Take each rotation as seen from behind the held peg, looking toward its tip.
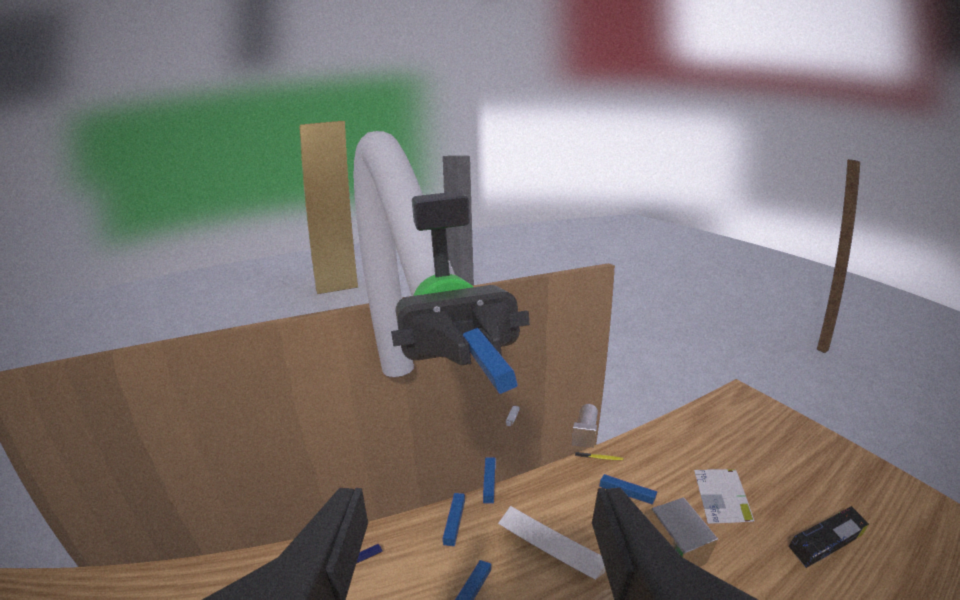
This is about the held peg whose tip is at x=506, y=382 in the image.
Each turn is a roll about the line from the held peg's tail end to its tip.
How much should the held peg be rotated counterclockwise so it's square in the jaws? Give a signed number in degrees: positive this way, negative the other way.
+11
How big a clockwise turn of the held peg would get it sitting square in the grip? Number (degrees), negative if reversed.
-11
